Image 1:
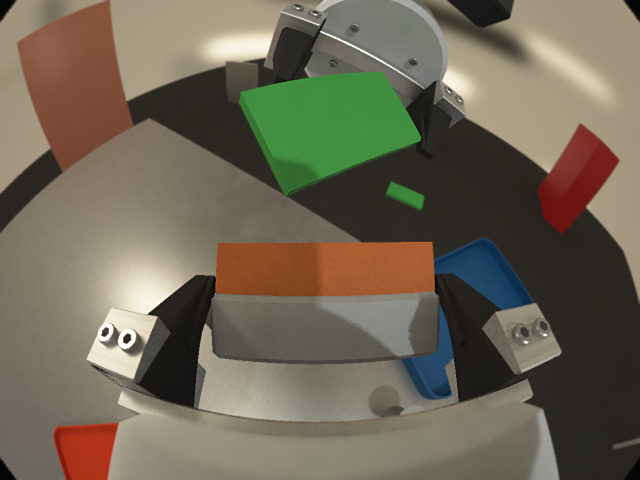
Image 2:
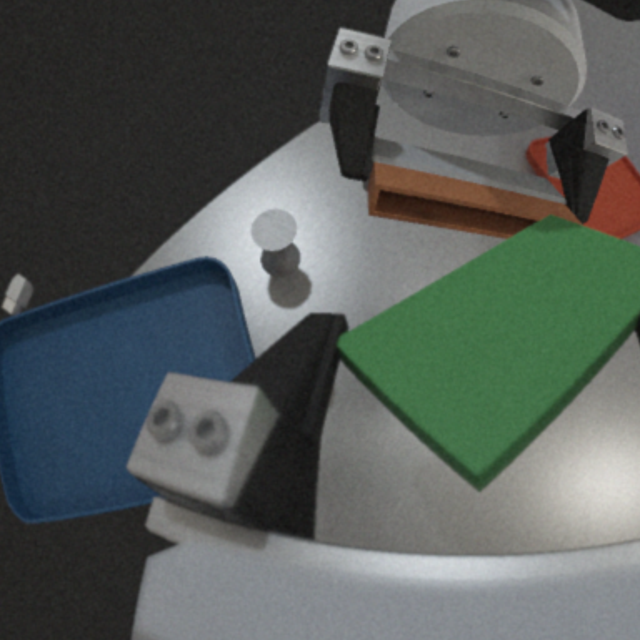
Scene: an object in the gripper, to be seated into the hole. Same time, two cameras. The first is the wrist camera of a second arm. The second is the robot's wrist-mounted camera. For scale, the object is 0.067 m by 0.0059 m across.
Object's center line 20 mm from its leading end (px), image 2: (531, 312)
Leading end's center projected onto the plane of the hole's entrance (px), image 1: (373, 244)
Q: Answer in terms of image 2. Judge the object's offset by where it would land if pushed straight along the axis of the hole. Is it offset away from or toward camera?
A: Toward
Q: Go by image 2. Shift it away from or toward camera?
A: Away
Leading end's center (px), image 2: (462, 275)
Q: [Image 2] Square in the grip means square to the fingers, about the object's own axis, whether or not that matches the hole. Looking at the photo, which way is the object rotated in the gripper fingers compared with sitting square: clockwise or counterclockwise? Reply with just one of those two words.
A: counterclockwise
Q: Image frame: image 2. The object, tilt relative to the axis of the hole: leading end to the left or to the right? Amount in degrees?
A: 31° left
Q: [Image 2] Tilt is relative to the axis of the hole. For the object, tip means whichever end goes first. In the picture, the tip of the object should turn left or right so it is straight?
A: right
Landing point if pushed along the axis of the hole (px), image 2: (439, 210)
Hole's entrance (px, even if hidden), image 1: (326, 245)
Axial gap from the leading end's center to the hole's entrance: 30.9 mm
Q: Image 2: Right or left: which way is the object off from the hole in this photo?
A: It's off to the left.
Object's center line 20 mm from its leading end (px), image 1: (342, 115)
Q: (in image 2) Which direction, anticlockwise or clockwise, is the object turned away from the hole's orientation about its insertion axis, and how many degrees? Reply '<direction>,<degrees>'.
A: anticlockwise,21
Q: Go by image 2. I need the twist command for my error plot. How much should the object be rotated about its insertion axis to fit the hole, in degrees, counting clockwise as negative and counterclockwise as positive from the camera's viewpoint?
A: -21°
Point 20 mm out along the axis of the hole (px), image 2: (507, 258)
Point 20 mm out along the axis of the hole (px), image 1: (325, 188)
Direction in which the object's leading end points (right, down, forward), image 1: [0.45, 0.89, 0.10]
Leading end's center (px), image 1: (367, 161)
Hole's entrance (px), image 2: (486, 221)
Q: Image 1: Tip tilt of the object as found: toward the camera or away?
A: As found, the tip is tilted 20° away from the camera.
